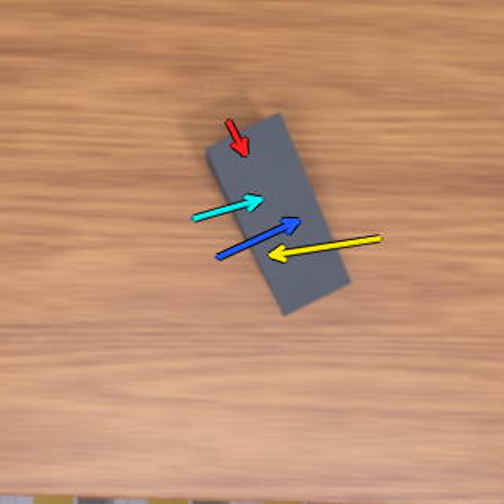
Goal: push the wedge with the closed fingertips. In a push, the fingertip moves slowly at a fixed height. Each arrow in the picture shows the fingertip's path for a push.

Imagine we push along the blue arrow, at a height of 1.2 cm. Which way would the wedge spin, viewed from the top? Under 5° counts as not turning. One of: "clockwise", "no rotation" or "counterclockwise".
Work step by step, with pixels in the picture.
The push goes from [218, 257] to [297, 221].
In the picture, it goes mostly right.
The center of mass is at [268, 196].
The push's line passes below the center of mass.
Pushing right, below the center of mass, turns it counterclockwise.
Answer: counterclockwise
